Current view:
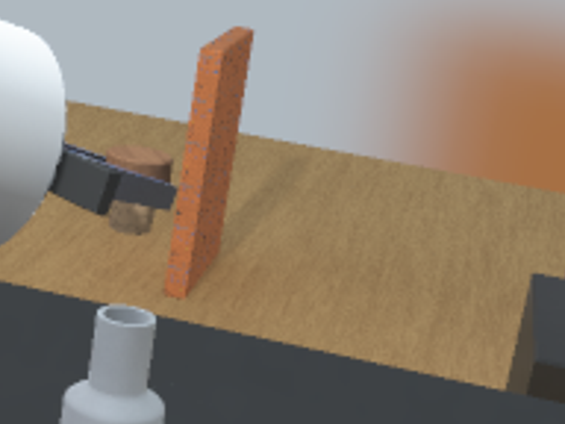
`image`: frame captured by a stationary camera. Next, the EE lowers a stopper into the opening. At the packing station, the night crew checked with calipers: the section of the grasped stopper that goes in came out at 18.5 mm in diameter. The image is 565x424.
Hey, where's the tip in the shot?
(129, 228)

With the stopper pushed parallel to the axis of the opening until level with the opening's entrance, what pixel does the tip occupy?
(116, 324)

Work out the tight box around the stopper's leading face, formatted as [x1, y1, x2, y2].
[108, 221, 150, 234]

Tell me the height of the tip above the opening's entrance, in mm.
40 mm

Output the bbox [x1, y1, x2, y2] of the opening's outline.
[103, 307, 149, 324]

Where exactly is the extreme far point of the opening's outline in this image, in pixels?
(127, 307)

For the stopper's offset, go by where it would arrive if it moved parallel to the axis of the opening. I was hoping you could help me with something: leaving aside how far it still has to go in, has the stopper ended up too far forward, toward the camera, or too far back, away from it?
forward

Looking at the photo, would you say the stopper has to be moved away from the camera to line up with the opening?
Yes

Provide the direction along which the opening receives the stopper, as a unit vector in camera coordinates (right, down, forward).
[-0.13, 0.95, 0.30]

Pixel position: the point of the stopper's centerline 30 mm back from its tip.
(140, 153)

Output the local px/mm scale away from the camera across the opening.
0.9
